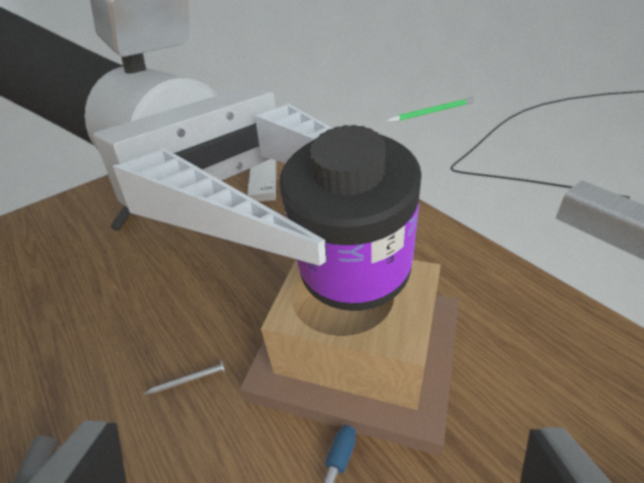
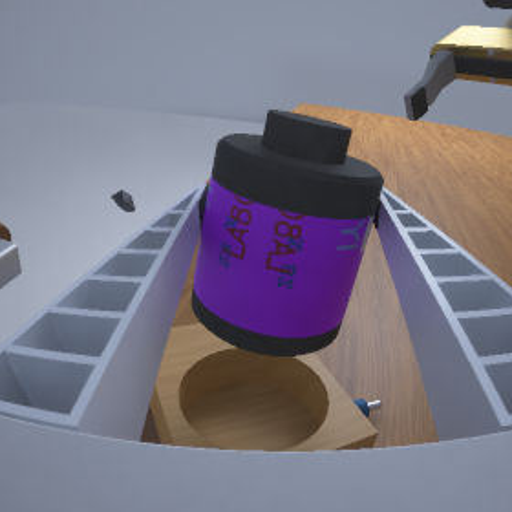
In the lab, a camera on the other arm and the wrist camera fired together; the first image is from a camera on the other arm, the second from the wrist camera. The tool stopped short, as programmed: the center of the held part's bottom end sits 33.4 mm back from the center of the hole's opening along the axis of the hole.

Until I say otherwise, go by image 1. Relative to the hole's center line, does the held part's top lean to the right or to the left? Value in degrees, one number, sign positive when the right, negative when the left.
-1
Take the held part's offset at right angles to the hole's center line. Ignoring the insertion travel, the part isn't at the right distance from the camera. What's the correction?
Move it farther from the camera.
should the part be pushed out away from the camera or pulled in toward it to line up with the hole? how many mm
pushed out away from the camera, 9.6 mm
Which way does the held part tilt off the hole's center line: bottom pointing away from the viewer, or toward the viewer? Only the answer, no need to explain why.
away
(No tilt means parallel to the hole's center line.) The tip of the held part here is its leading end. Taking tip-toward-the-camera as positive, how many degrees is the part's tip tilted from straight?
-8 degrees
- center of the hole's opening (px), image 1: (342, 293)
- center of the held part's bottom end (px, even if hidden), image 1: (354, 264)
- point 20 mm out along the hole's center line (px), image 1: (340, 270)
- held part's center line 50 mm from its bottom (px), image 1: (350, 196)
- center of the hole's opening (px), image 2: (253, 394)
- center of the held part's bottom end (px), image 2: (265, 313)
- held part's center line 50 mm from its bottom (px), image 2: (293, 193)
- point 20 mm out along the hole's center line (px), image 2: (256, 358)
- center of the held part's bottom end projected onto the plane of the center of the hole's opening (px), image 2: (259, 374)
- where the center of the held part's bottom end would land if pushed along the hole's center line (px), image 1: (356, 305)
